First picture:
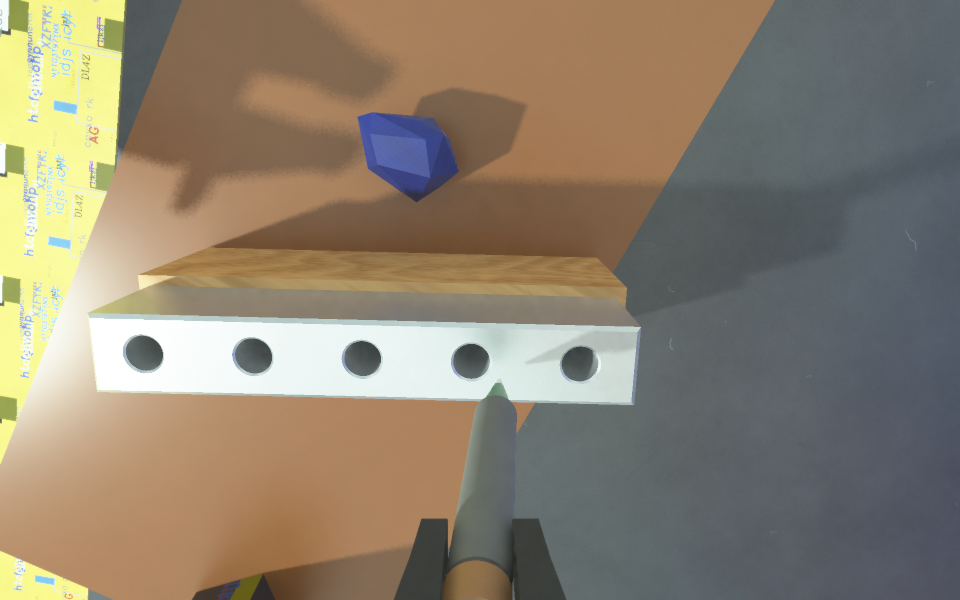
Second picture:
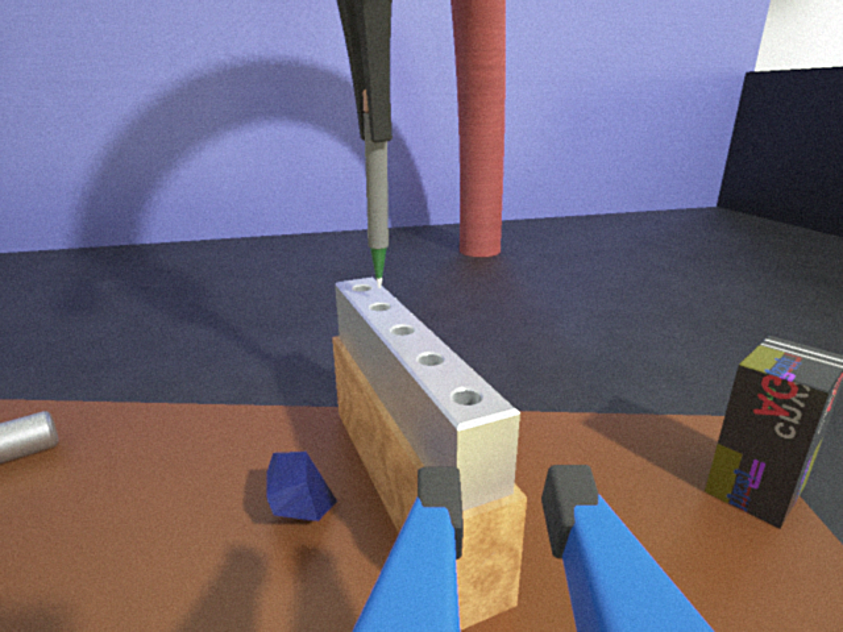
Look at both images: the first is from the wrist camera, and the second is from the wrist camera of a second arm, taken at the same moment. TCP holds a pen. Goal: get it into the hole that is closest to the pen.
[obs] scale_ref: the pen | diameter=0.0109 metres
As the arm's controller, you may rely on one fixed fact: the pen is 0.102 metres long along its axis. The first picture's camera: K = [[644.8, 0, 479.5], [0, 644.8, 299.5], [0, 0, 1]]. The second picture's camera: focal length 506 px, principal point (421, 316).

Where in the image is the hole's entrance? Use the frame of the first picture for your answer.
(471, 362)
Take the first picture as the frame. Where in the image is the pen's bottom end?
(499, 380)
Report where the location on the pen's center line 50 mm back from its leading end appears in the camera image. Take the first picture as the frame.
(490, 461)
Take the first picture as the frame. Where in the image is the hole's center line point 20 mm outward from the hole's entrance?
(470, 386)
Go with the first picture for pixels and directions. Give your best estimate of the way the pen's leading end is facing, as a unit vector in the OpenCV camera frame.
[0.07, -0.24, 0.97]
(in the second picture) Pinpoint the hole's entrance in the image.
(380, 306)
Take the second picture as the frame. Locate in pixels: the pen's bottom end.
(379, 288)
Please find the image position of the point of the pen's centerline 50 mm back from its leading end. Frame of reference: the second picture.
(377, 199)
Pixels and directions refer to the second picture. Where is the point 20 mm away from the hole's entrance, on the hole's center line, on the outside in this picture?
(378, 272)
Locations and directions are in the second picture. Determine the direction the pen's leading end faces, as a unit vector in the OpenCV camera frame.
[-0.02, 0.89, 0.45]
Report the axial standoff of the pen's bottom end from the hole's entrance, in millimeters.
7.8 mm
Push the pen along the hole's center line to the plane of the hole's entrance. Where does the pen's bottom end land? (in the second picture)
(379, 301)
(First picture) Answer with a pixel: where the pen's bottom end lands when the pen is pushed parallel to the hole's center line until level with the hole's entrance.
(498, 371)
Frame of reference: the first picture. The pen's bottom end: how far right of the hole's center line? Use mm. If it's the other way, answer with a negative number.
8.2
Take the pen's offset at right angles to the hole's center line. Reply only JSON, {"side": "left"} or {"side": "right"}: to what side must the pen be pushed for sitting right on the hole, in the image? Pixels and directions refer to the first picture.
{"side": "left"}
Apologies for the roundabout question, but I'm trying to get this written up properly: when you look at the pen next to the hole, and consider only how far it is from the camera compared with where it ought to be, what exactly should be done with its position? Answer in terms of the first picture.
Move it closer to the camera
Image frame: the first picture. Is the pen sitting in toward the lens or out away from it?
out
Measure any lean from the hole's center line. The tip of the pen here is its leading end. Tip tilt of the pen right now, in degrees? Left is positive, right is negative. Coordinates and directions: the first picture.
-4°
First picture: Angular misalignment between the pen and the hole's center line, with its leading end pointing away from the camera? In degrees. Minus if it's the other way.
0
